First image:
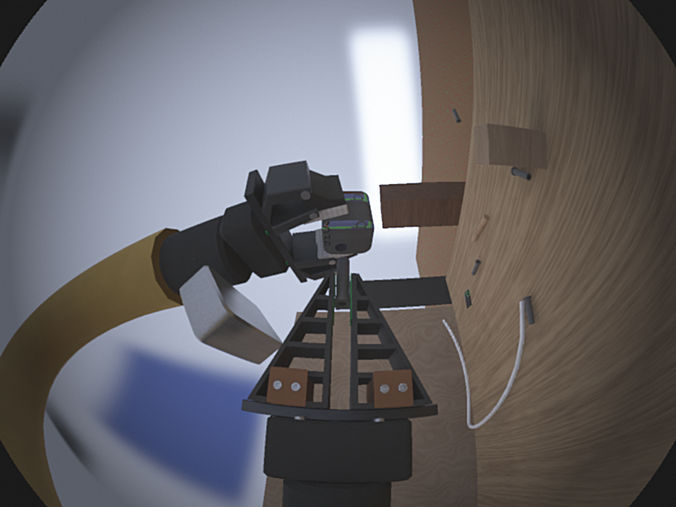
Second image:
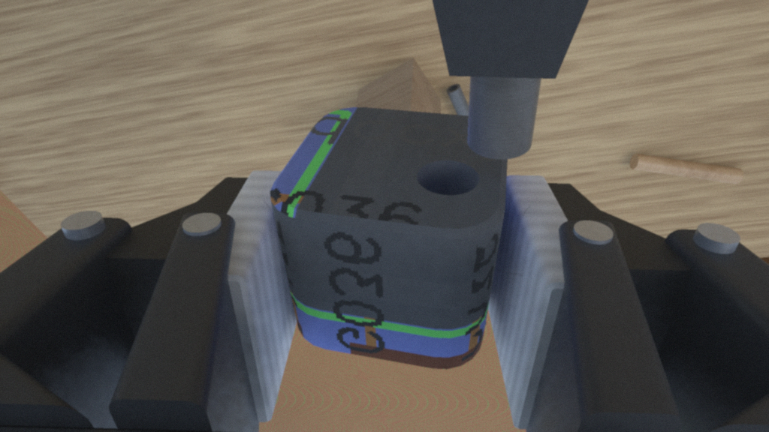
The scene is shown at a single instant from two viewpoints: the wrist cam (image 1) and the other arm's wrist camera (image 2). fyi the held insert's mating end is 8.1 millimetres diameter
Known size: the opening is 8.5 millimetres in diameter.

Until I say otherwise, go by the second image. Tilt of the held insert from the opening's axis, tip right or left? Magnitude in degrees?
Right, 3°
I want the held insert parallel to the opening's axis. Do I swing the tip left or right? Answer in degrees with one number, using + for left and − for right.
3
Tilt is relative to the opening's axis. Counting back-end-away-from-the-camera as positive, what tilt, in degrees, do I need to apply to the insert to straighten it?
4 degrees
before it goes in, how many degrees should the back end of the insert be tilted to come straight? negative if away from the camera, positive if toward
-4°
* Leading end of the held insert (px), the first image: [343, 260]
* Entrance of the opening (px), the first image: [341, 247]
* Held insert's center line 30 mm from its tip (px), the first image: [342, 302]
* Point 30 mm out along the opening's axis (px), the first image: [343, 289]
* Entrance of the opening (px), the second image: [447, 176]
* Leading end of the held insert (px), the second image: [499, 141]
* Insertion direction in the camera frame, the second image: [0.02, 0.78, 0.63]
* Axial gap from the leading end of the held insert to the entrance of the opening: 5.7 mm
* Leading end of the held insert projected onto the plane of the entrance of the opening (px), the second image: [494, 177]
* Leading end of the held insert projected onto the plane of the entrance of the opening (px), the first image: [342, 253]
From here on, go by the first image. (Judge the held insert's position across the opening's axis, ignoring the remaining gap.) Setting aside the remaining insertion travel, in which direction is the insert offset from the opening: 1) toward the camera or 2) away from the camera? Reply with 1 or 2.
2
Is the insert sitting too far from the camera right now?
Yes
